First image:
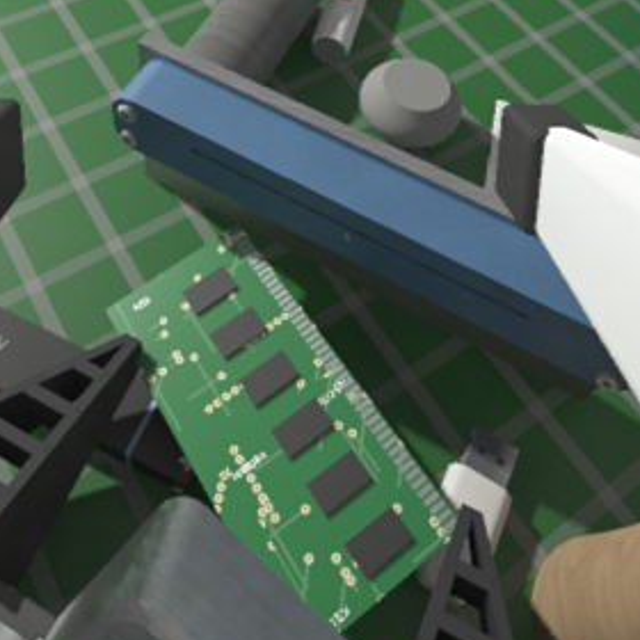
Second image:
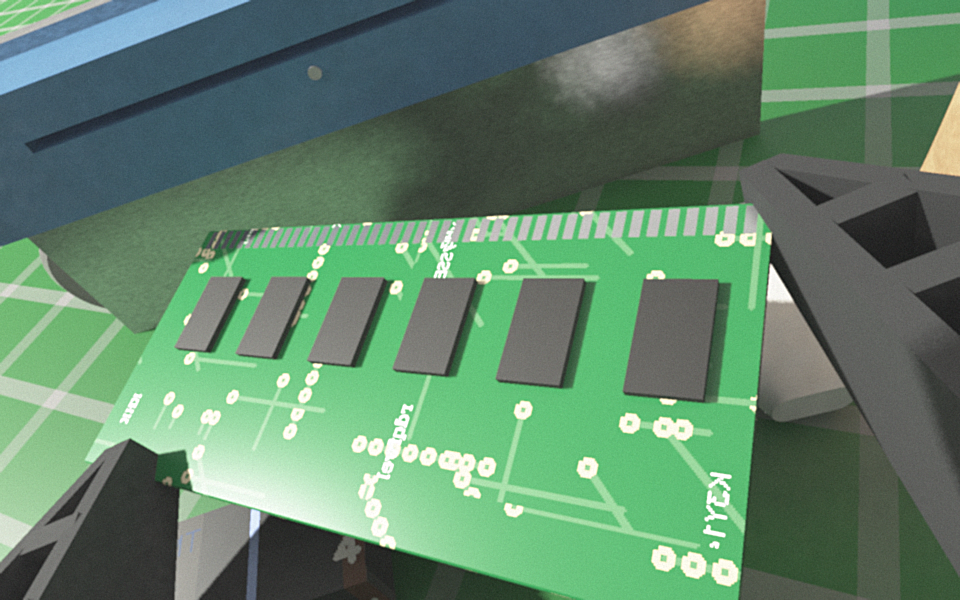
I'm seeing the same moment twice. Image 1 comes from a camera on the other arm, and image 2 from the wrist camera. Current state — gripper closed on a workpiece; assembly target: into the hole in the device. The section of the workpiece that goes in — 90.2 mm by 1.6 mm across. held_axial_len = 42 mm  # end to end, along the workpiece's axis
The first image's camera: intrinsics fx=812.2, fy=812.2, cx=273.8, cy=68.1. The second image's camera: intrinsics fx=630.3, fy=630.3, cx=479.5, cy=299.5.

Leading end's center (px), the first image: (336, 355)
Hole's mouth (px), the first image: (351, 229)
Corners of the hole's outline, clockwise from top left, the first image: (199, 151), (522, 312), (519, 316), (198, 155)
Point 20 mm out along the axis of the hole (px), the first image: (315, 296)
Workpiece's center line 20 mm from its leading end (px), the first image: (268, 405)
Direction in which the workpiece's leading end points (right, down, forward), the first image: [0.82, -0.49, 0.28]
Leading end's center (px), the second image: (421, 223)
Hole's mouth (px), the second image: (302, 48)
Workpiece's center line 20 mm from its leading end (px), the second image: (372, 351)
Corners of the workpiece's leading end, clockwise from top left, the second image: (217, 230), (750, 202), (752, 211), (224, 235)
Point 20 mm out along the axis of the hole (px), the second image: (292, 120)
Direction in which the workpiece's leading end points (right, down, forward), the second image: [0.27, -0.87, 0.42]
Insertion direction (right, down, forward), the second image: [-0.14, -0.71, 0.69]
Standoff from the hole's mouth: 22 mm
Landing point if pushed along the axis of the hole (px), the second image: (411, 139)
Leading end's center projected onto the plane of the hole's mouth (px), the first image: (371, 283)
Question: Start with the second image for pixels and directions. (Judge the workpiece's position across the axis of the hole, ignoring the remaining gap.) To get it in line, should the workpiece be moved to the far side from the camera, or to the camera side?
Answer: To the camera side, 14 mm.
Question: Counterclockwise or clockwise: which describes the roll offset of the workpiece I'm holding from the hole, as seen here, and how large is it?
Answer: Counterclockwise, 9°.
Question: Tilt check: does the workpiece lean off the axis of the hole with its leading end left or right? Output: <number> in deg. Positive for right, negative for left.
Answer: +20
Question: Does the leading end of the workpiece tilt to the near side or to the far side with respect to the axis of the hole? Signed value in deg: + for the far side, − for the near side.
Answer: -22
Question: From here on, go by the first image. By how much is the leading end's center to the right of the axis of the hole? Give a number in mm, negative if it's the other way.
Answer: +11
